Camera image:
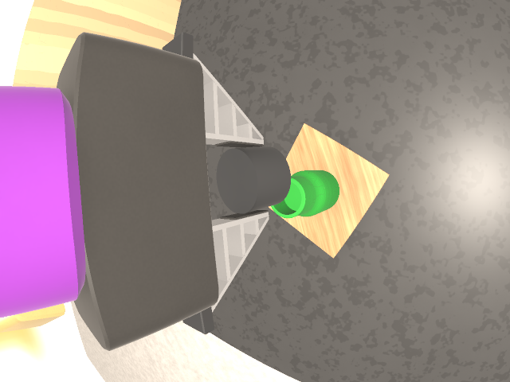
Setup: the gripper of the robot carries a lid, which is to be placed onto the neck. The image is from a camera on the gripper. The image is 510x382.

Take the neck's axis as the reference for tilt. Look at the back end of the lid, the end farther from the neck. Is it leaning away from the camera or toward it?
Away

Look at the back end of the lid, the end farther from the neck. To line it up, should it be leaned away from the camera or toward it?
Toward it

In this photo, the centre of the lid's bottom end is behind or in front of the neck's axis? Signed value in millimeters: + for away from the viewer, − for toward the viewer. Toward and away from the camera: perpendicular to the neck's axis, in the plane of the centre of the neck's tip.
-2

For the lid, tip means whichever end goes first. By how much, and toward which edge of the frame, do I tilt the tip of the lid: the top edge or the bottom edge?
3.5° toward the bottom edge
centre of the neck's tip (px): (286, 197)
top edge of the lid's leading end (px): (263, 146)
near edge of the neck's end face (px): (304, 195)
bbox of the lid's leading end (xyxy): [248, 146, 291, 204]
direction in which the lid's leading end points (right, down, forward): [0.73, -0.16, 0.66]
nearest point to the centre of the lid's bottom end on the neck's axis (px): (268, 201)
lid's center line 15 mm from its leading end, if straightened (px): (252, 176)
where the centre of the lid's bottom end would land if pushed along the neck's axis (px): (285, 174)
